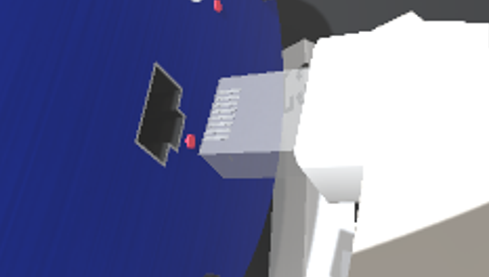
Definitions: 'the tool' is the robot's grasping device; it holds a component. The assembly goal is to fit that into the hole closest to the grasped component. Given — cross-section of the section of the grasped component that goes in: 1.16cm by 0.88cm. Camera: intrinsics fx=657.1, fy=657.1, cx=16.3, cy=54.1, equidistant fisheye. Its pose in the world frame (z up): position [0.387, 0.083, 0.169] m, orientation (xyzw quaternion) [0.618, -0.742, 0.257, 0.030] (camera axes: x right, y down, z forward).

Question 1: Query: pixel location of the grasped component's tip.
(220, 128)
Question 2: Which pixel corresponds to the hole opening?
(160, 114)
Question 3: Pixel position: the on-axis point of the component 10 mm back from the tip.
(286, 123)
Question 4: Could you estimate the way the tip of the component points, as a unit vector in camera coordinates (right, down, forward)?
[-0.65, 0.12, 0.75]
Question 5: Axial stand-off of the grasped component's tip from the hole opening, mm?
8.6 mm
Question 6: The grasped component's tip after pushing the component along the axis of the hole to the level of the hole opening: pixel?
(167, 132)
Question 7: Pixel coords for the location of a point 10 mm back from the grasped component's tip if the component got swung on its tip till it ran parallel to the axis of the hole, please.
(288, 121)
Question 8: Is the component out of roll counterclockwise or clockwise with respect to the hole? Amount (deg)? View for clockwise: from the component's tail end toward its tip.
4° clockwise
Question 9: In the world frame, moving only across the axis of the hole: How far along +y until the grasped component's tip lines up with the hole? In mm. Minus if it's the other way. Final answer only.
1.1
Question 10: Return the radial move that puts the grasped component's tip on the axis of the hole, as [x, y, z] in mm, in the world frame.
[2.6, 1.1, 1.0]
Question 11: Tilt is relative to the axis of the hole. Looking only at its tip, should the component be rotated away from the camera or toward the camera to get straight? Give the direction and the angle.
Toward the camera, 3°
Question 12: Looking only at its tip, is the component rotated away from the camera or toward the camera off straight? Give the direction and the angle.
Away from the camera, 3°
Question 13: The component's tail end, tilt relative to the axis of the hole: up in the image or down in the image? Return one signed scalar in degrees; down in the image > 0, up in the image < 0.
1
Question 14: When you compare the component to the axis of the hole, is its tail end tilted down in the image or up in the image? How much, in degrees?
1° down
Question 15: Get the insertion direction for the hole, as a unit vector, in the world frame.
[0.22, 0.34, -0.91]
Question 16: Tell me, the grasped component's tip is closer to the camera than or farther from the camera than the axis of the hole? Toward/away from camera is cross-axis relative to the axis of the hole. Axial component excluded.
farther
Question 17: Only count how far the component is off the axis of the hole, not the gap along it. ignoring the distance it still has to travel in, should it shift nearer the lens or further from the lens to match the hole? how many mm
nearer the lens, 1.4 mm
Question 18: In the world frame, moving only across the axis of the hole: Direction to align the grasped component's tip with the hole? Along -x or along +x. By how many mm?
2.6 mm +x
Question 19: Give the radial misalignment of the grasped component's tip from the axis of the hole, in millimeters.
3.0
